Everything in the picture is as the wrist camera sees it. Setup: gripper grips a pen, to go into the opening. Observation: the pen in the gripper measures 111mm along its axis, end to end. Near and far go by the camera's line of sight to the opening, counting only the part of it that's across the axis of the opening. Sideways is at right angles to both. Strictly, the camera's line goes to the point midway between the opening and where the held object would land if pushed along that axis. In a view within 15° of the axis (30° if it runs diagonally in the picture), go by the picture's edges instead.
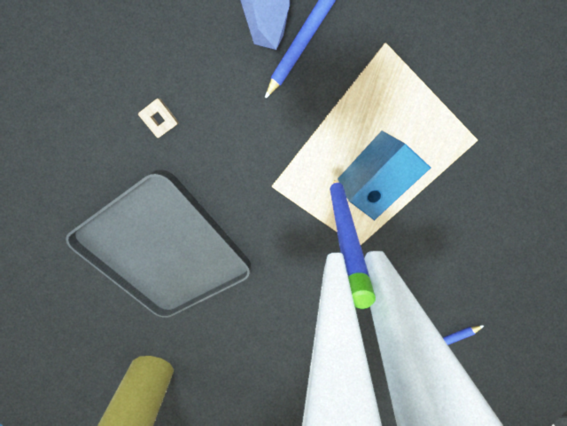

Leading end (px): (334, 180)
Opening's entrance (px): (374, 197)
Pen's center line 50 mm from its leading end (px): (342, 215)
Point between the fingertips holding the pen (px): (352, 259)
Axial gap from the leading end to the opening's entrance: 0.2 mm
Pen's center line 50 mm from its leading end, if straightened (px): (348, 211)
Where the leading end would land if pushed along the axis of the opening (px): (334, 180)

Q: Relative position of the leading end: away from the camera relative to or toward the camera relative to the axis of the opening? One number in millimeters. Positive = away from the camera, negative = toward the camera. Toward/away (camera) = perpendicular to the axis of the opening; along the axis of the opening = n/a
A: -30.2

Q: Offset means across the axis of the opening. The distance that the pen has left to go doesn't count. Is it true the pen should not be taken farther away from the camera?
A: No

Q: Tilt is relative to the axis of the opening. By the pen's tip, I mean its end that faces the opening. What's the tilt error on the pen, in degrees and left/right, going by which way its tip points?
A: 5° right

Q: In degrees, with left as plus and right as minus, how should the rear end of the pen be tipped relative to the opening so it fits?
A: -5°
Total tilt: 5 degrees
